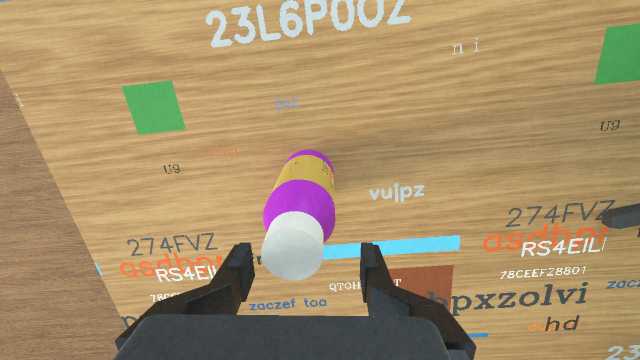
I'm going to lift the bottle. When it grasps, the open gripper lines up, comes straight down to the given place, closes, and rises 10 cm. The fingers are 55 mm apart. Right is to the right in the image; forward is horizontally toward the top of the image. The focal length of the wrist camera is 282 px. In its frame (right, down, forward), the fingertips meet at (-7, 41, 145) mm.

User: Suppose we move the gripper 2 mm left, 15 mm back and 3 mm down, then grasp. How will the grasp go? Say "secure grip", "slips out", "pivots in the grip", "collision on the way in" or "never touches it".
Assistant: never touches it
